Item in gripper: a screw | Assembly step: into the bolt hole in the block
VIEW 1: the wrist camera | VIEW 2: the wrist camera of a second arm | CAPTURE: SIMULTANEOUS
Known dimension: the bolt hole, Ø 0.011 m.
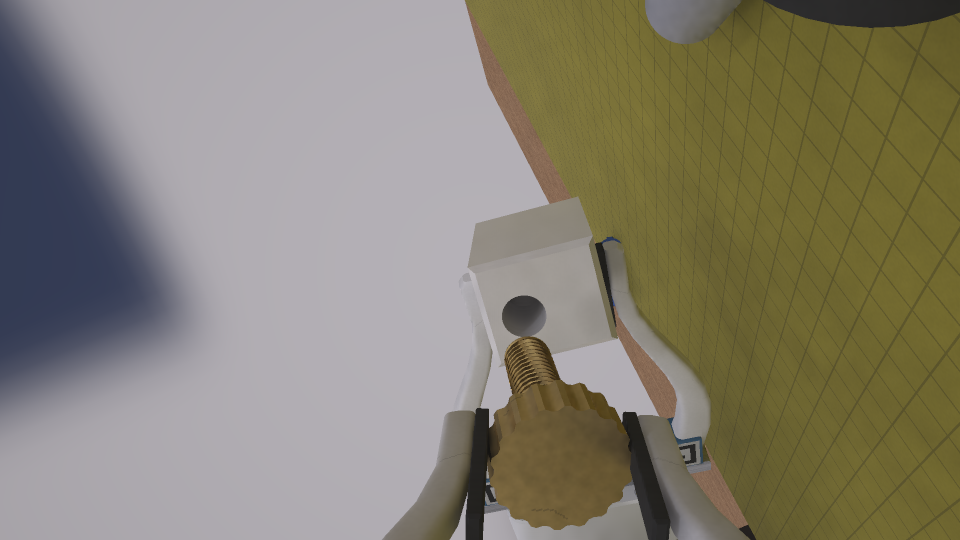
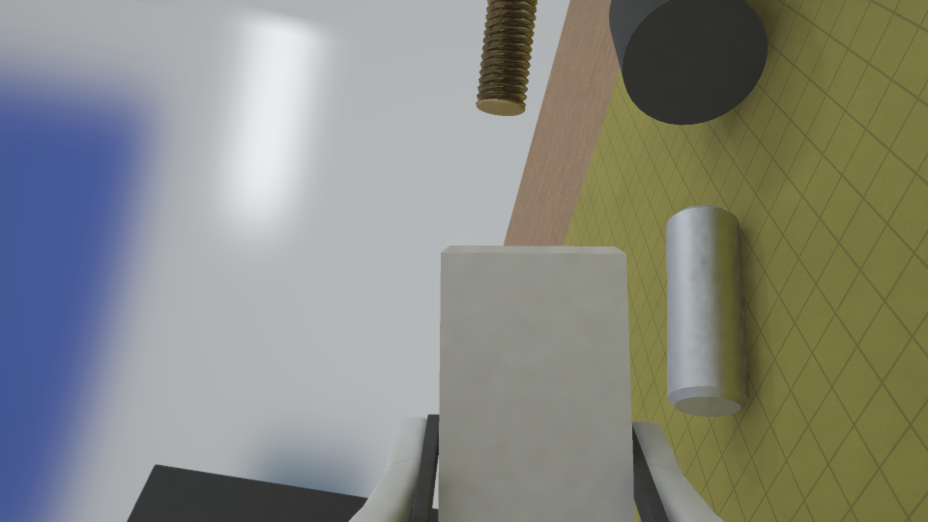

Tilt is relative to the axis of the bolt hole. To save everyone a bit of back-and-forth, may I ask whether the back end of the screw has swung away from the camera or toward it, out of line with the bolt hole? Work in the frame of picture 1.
Away

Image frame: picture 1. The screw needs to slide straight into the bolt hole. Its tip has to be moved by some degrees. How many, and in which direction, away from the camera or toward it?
4 degrees, away from the camera.

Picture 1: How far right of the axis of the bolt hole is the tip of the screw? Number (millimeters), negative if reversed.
0.3

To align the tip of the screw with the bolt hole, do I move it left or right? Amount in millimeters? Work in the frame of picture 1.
left, 0.3 mm

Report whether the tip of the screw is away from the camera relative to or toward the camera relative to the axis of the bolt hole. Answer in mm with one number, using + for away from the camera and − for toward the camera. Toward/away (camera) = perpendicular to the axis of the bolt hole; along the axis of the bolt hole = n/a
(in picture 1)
-2.4

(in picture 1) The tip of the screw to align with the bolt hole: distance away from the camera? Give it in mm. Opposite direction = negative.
2.4

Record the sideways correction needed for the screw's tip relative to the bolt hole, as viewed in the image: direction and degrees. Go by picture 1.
Right, 7°
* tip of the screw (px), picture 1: (526, 356)
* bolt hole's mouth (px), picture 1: (524, 316)
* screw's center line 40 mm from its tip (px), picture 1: (562, 470)
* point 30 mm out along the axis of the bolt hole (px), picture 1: (526, 367)
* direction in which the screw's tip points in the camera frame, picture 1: [-0.09, -0.36, 0.93]
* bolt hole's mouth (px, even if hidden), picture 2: (497, 256)
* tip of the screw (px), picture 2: (500, 109)
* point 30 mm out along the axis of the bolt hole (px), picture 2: (497, 102)
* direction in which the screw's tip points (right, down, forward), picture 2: [-0.11, 0.99, -0.07]
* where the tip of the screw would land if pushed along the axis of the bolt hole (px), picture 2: (500, 258)
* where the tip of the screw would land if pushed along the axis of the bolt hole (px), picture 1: (524, 307)
